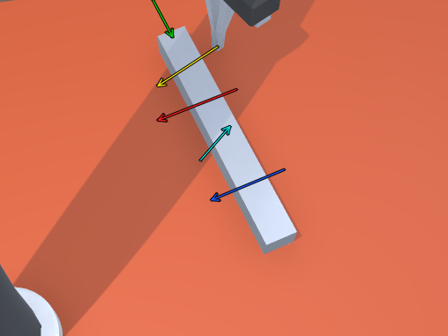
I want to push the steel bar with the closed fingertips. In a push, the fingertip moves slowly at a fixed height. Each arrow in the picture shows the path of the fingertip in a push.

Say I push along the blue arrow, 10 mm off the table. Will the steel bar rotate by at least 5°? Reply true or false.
true
